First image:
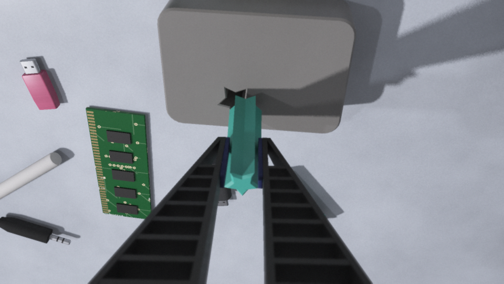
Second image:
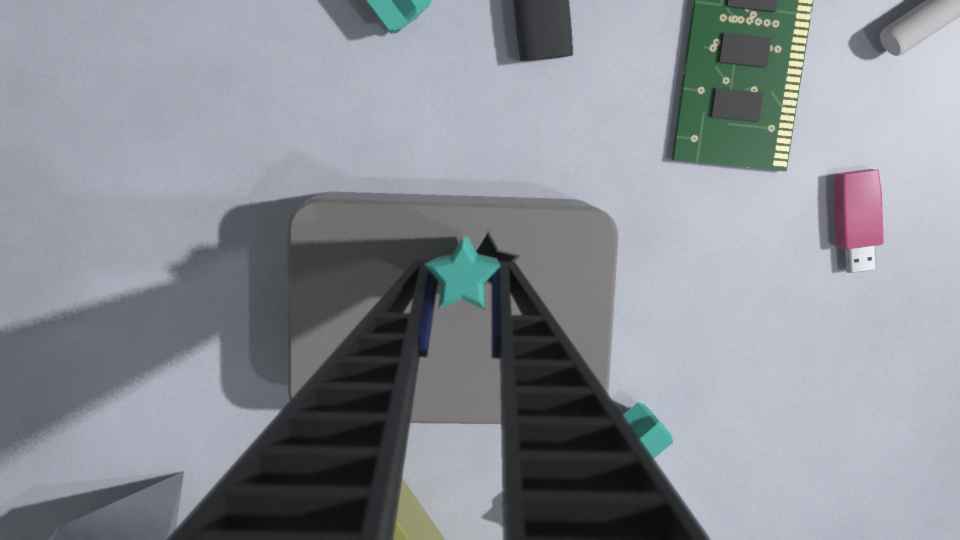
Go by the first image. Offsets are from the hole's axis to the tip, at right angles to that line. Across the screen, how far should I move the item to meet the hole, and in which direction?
5 mm to the left

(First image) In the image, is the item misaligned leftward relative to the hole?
No

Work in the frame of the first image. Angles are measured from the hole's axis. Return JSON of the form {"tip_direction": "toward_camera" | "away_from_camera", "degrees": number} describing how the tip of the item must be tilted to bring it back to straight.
{"tip_direction": "away_from_camera", "degrees": 6}

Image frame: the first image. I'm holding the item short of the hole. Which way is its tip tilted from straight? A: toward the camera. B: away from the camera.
A

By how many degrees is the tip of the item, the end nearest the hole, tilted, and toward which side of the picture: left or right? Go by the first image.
5° to the left

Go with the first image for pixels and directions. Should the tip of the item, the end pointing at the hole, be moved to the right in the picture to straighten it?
Yes

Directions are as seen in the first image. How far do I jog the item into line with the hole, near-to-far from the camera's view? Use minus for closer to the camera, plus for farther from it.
+1 mm

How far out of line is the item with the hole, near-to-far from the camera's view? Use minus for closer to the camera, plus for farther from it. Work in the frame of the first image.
-1 mm
